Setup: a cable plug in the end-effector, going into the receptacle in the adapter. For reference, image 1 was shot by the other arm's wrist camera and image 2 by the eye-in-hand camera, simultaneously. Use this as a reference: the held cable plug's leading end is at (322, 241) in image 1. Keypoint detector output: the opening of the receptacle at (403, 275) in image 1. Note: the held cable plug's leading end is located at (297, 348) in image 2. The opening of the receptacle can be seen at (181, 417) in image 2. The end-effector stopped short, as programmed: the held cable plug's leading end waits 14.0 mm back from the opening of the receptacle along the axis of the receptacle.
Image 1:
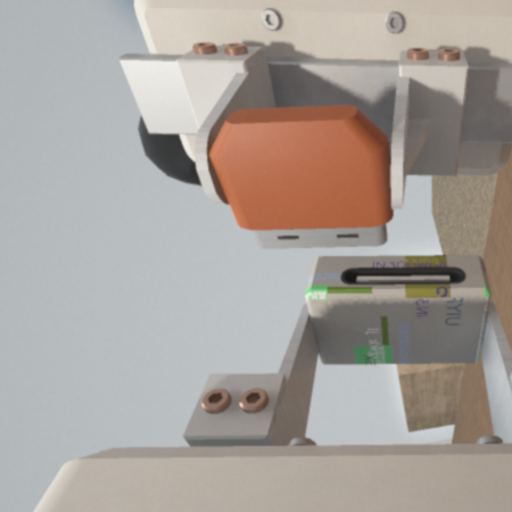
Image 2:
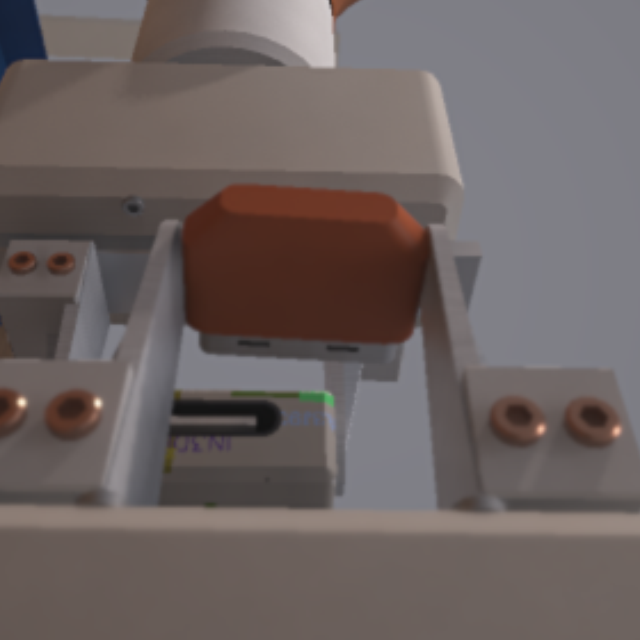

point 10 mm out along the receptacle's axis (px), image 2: (176, 381)
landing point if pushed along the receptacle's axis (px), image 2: (295, 400)

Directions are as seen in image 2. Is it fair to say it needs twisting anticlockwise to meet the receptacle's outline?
Yes

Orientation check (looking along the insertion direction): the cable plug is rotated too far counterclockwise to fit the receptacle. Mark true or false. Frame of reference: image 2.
False
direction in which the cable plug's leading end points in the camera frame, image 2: [-0.08, 0.76, 0.65]

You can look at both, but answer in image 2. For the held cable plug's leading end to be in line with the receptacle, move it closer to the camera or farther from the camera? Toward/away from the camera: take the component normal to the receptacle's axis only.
closer

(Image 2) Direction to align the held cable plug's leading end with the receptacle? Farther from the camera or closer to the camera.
closer

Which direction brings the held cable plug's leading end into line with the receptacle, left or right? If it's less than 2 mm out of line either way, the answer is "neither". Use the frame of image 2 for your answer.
left

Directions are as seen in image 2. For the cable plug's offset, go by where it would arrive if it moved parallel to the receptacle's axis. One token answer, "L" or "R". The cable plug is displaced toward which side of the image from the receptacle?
R
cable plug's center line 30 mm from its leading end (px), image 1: (292, 114)
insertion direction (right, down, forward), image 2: [-0.04, 0.72, 0.69]
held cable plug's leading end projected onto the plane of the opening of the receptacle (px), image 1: (330, 285)
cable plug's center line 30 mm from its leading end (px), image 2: (309, 203)

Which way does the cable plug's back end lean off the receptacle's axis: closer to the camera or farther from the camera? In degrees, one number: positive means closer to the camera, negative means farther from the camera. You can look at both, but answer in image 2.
-3.0

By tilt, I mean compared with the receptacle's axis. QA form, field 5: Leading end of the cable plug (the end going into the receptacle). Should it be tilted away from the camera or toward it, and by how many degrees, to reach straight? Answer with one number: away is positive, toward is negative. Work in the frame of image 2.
3.0°

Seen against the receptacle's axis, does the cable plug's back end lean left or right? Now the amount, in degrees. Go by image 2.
right, 2.5°
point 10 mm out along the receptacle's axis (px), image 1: (402, 245)
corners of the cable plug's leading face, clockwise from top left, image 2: (202, 331), (392, 342), (394, 365), (198, 354)

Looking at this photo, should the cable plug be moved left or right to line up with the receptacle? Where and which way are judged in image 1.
It should be moved right.
